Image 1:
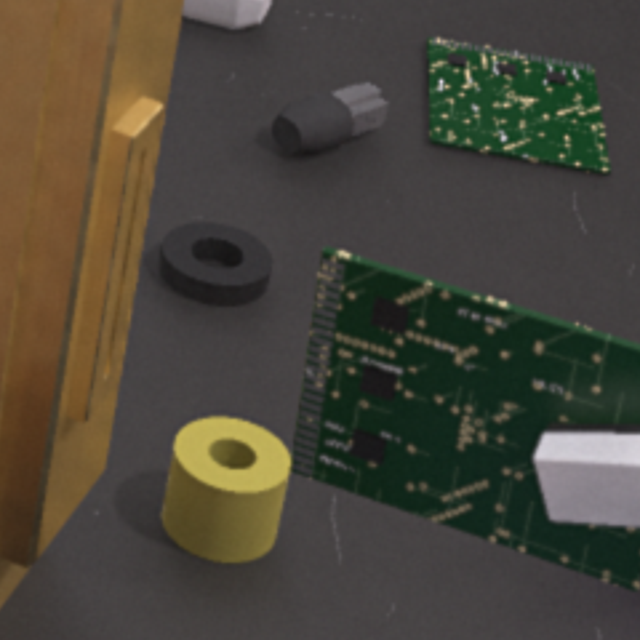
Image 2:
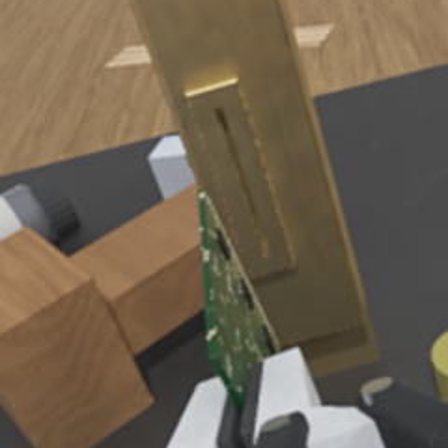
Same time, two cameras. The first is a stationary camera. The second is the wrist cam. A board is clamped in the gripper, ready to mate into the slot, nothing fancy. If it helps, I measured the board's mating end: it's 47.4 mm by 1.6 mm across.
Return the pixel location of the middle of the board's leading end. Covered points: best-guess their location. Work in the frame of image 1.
(306, 361)
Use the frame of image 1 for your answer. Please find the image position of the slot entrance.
(124, 266)
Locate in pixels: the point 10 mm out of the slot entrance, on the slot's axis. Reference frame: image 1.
(177, 285)
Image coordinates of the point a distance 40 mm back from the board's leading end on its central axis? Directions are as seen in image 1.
(541, 439)
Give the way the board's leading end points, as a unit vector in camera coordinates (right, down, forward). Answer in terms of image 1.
[-0.90, -0.25, 0.36]
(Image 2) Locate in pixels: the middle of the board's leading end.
(240, 271)
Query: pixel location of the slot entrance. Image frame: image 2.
(244, 186)
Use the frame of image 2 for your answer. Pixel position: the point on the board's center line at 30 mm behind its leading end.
(251, 349)
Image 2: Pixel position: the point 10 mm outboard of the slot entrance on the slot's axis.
(247, 204)
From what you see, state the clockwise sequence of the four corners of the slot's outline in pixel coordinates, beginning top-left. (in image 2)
(214, 108), (221, 106), (271, 255), (264, 257)
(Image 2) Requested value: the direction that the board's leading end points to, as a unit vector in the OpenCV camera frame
[-0.13, -0.50, 0.86]
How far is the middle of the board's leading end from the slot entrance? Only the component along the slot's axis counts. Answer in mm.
35.7 mm
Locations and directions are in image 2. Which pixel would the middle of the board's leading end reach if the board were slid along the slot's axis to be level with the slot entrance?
(232, 198)
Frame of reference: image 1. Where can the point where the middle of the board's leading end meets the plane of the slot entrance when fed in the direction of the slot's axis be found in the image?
(113, 289)
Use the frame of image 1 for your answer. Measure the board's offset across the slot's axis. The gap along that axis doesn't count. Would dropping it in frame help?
No
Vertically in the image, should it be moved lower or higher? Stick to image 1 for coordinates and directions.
Higher
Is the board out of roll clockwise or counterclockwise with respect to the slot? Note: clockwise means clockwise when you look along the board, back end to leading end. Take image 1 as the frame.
Counterclockwise
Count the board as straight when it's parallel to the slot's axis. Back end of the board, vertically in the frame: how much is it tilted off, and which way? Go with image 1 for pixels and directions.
2.1°, up
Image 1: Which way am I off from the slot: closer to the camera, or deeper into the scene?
Closer to the camera.
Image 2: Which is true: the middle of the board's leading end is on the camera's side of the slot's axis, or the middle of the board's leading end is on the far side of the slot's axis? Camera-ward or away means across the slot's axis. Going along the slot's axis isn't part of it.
Far side
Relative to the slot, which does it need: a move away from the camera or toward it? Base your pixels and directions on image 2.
toward
